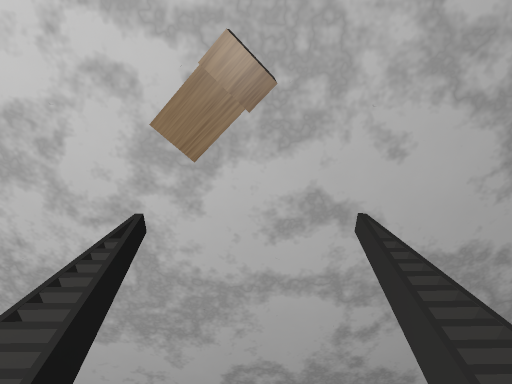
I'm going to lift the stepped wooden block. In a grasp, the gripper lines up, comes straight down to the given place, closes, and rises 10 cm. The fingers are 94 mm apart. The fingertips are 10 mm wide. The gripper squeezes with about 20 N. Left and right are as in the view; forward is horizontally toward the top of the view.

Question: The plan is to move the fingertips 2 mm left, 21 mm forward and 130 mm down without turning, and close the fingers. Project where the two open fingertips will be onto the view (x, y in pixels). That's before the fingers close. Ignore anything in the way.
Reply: (189, 109) and (308, 110)

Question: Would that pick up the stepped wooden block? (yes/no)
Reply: no

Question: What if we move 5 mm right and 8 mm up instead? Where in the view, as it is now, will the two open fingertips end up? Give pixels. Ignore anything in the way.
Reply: (150, 233) and (373, 232)

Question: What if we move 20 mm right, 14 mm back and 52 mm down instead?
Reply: (206, 195) and (358, 195)

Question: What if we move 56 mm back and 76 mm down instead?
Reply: (188, 230) and (314, 229)

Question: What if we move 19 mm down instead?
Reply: (156, 201) and (344, 201)
